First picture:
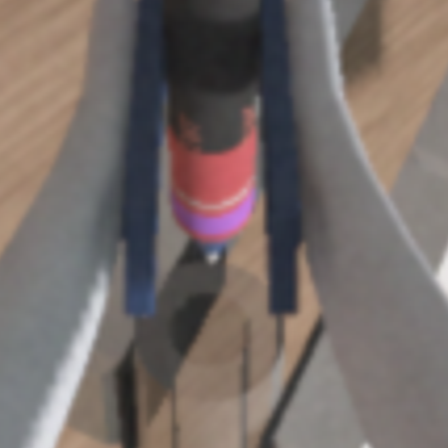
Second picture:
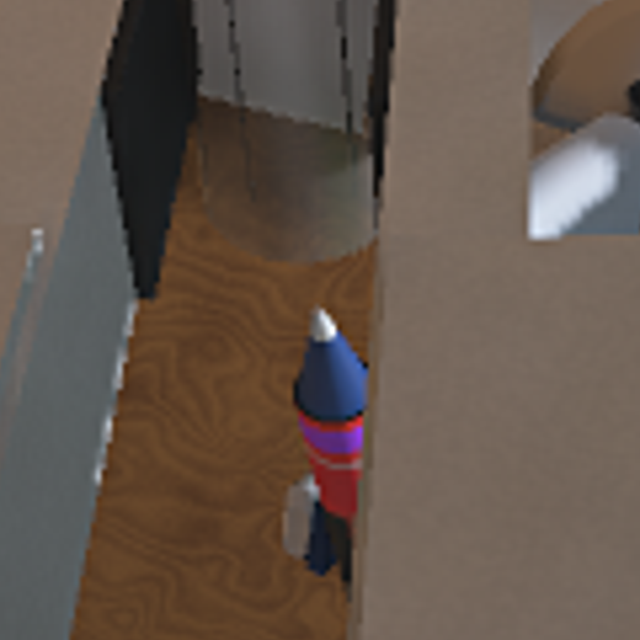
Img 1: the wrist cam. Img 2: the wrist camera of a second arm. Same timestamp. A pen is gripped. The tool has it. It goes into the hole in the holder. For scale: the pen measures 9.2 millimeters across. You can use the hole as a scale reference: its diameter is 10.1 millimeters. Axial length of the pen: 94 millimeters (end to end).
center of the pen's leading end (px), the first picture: (211,257)
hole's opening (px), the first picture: (209,329)
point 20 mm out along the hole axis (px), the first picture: (209,237)
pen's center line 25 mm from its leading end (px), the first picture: (211,153)
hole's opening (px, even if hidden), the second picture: (303,194)
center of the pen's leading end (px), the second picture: (317,310)
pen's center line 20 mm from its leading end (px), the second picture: (343,421)
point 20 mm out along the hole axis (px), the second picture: (317,337)
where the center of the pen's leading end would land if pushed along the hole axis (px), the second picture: (306,194)
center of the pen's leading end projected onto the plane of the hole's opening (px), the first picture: (211,329)
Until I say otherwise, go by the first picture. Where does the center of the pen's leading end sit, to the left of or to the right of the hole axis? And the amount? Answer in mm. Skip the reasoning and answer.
0 mm
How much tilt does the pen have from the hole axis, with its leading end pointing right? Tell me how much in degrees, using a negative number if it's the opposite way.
0
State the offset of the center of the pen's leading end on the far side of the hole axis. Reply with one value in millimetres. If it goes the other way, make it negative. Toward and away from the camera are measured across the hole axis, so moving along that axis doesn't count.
0
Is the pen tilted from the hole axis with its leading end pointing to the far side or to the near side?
far side
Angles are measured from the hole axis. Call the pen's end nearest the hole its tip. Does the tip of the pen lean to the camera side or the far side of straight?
It leans to the far side, by 7°.
